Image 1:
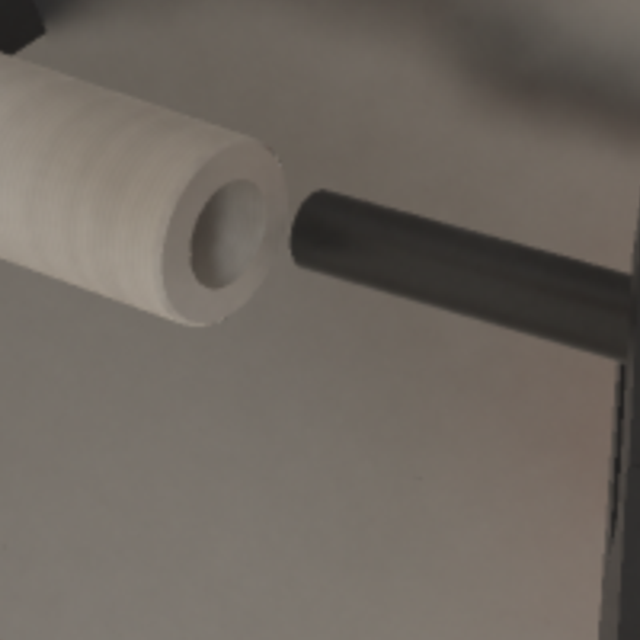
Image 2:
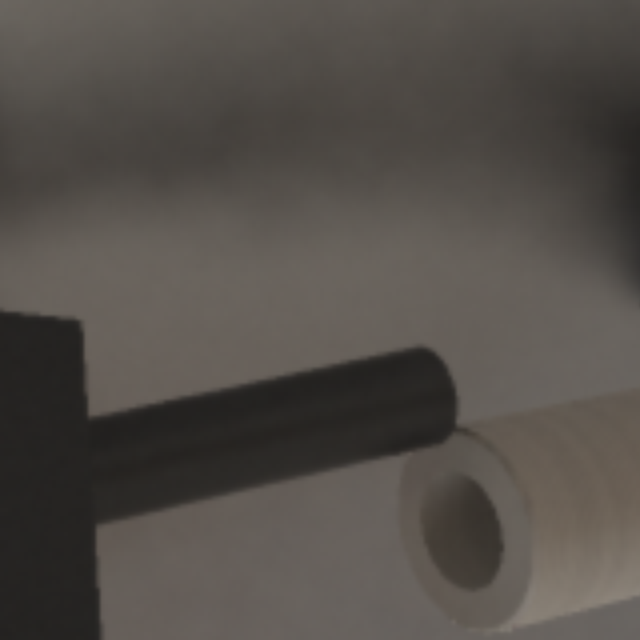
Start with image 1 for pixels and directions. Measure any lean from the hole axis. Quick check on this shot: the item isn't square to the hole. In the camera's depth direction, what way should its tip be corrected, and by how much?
Toward the camera, 3°

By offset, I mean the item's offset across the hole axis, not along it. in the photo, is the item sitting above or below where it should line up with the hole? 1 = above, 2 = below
1

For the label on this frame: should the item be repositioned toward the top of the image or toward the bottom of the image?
Bottom

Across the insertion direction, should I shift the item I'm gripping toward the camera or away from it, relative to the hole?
I should shift it toward the camera.

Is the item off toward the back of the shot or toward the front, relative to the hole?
Toward the back

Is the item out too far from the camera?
Yes

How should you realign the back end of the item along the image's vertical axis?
Tilt it down

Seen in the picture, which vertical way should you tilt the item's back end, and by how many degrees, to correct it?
Down, 3°
